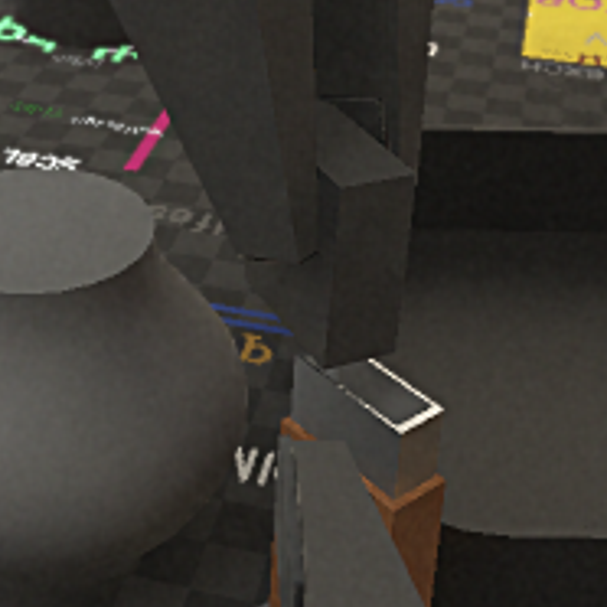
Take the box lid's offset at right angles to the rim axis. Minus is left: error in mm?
-9.6 mm

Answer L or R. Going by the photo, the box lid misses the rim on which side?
L

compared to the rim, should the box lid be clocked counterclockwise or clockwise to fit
counterclockwise

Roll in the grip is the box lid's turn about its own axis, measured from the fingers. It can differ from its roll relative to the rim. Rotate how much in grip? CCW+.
+25°

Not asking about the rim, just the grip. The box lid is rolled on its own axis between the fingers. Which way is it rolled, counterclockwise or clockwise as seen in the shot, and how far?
Clockwise, 25°

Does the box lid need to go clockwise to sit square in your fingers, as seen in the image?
No

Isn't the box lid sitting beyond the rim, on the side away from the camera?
Yes

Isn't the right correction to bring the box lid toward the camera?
Yes

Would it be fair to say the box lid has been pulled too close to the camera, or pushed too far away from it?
pushed
